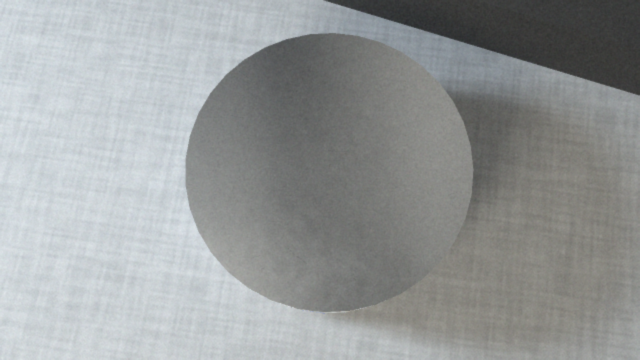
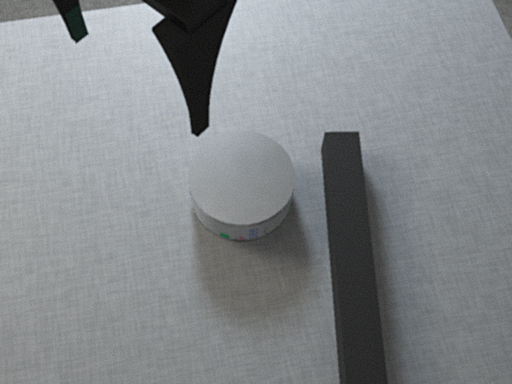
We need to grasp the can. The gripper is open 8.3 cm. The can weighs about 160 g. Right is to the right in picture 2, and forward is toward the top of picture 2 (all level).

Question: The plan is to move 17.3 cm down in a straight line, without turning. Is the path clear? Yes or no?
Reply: Yes
